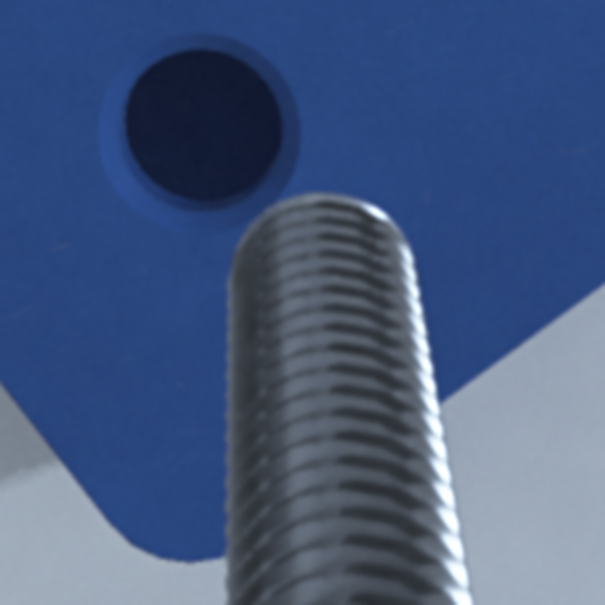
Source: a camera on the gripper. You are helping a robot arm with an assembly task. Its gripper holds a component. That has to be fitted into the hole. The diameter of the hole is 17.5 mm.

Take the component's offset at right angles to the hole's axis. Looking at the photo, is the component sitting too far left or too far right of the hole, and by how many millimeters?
Too far right, 13 mm
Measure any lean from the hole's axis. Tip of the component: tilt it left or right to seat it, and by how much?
Right by 3°
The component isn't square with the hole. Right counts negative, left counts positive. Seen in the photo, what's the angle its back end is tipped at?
-3°
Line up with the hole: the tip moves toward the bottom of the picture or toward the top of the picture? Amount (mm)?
5 mm up
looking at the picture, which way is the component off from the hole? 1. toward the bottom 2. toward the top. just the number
1
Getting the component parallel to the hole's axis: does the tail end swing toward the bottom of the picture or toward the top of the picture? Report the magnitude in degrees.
18° up
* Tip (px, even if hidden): (321, 270)
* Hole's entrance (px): (199, 133)
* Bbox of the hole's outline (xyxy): [117, 51, 282, 215]
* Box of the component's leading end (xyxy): [236, 194, 407, 343]
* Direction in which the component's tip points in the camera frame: [0.00, -0.37, 0.93]
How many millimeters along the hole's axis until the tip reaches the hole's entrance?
Hard to tell when looking along the axis: roughly 34 to 54 mm. A look from the side would settle it.
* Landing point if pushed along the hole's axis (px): (321, 183)
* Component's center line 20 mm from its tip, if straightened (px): (321, 336)
